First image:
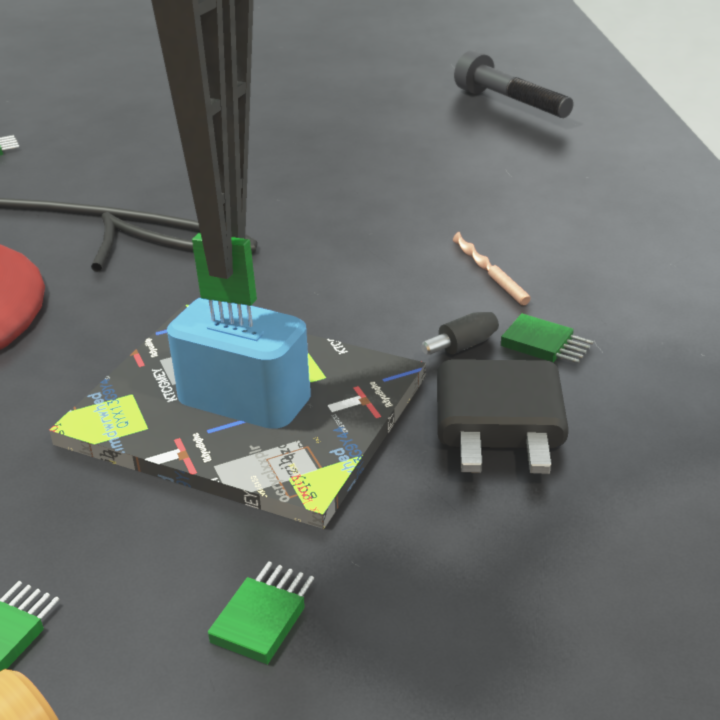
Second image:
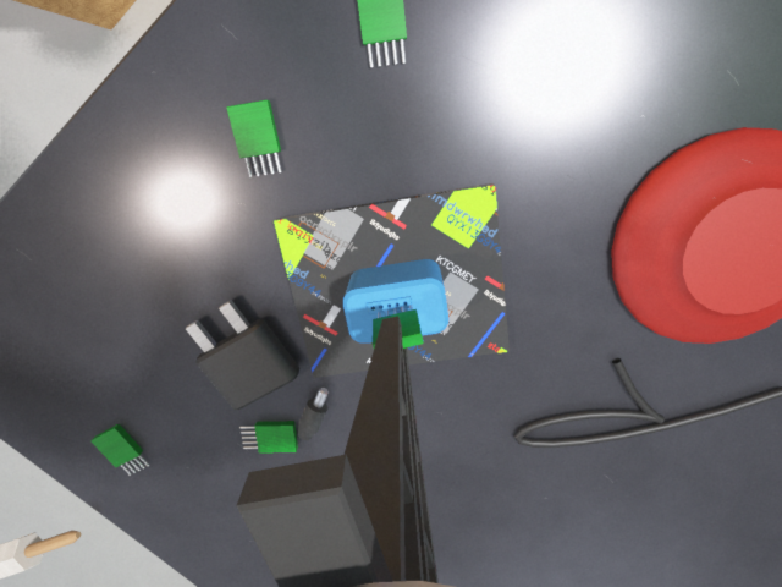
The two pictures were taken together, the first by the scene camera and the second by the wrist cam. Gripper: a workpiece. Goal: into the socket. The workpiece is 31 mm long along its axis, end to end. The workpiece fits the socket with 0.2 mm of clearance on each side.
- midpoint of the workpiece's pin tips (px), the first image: (232, 323)
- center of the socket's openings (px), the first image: (235, 328)
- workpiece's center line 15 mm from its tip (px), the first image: (226, 283)
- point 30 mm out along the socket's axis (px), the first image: (226, 249)
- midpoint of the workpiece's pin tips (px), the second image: (395, 309)
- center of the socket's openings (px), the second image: (389, 305)
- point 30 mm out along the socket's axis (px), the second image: (386, 336)
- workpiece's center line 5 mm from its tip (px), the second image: (395, 314)
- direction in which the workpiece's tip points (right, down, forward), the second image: [-0.03, -0.38, 0.92]
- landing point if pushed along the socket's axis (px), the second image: (395, 309)
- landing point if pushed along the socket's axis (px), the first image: (232, 324)

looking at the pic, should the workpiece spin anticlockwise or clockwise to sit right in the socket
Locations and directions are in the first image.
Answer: clockwise

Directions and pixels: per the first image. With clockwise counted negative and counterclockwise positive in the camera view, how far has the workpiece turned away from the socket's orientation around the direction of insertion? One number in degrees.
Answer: +4°

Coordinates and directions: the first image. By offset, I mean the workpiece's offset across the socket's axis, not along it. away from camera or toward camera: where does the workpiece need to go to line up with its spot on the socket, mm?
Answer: toward camera, 2.8 mm

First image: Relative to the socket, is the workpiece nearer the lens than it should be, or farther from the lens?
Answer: Farther

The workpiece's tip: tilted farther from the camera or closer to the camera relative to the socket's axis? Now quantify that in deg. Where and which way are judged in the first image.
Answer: closer, 3°

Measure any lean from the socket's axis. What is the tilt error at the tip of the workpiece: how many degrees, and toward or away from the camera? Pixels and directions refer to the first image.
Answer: 3° toward the camera

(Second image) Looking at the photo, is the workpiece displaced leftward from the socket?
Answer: No

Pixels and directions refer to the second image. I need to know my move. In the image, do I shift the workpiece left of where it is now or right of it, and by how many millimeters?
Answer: Left of it, 2.6 mm
